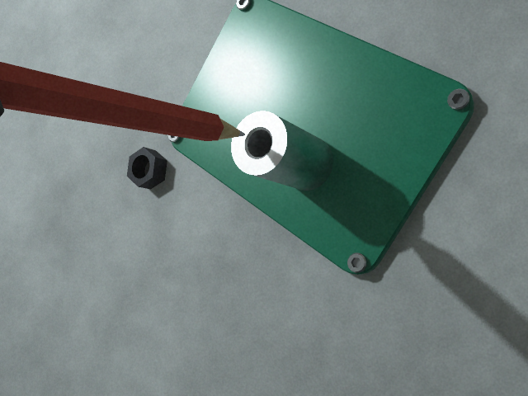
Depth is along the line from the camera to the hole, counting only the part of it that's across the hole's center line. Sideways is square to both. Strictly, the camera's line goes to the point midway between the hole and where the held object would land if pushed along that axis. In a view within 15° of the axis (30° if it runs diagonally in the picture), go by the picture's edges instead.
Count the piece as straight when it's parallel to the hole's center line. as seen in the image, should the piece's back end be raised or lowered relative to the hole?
it should be raised.
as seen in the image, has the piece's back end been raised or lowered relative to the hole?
it's been lowered.
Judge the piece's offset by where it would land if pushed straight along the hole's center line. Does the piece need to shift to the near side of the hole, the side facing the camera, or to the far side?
near
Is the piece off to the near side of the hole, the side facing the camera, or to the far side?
far
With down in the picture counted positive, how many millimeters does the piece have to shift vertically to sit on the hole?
0.7 mm
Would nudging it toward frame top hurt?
Yes
